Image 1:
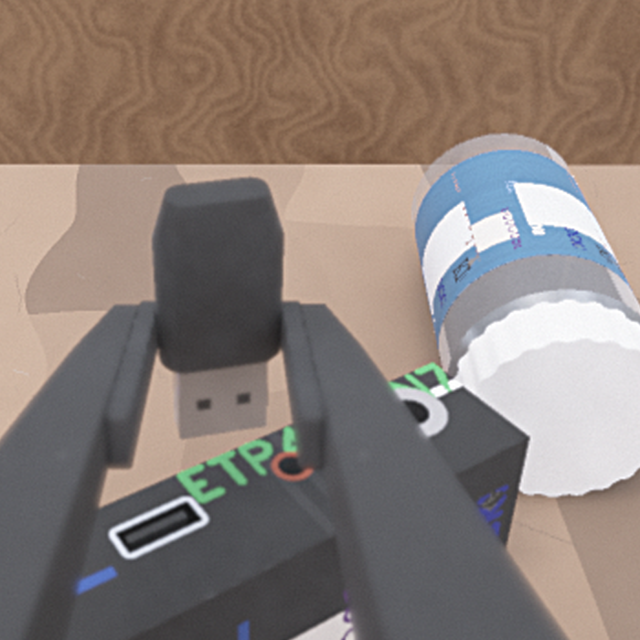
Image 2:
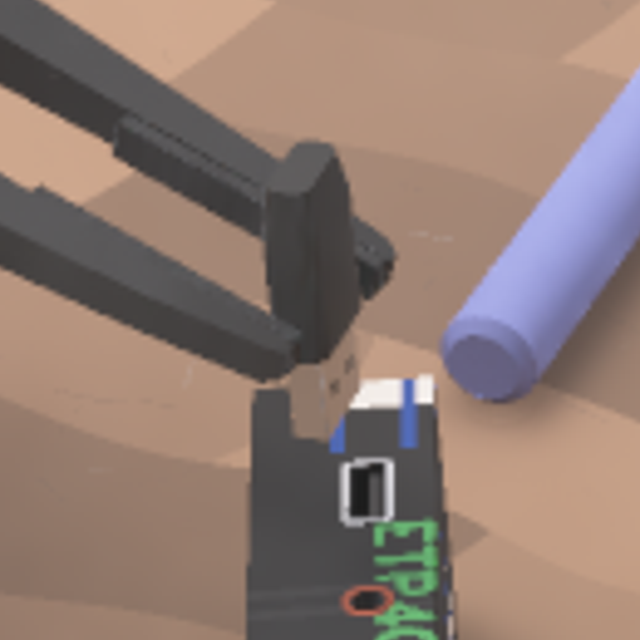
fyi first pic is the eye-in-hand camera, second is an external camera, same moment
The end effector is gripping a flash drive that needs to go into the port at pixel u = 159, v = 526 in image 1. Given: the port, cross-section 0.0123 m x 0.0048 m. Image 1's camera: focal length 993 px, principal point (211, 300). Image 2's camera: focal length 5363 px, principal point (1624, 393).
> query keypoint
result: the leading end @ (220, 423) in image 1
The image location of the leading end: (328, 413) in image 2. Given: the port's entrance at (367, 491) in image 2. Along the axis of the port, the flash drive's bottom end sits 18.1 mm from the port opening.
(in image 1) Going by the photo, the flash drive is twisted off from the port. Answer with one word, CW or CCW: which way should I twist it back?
CCW
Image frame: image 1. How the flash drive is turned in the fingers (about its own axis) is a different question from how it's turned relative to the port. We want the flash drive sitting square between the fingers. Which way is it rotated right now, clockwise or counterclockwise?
Right now it's rotated counterclockwise, by 13°.
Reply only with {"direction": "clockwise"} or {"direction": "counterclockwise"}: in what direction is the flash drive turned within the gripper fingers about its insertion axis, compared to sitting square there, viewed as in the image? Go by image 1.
{"direction": "counterclockwise"}
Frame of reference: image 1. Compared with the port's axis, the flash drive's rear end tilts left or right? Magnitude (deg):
0°
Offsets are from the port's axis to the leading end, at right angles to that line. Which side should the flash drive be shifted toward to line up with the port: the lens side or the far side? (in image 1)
the lens side
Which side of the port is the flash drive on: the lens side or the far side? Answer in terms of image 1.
the far side
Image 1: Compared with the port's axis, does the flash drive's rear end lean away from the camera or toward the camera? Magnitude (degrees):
0°
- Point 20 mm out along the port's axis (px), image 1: (152, 421)
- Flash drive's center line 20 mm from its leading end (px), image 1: (218, 301)
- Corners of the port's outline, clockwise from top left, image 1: (113, 533), (187, 499), (204, 520), (129, 555)
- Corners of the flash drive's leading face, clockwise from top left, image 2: (327, 384), (362, 388), (328, 442), (293, 438)
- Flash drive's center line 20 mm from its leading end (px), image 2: (313, 276)
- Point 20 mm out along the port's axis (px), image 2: (354, 360)
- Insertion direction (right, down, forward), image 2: [-0.04, 0.83, 0.56]
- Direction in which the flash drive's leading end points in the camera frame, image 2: [-0.04, 0.83, 0.56]
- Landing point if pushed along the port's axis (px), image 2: (341, 533)
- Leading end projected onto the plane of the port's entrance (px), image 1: (221, 517)
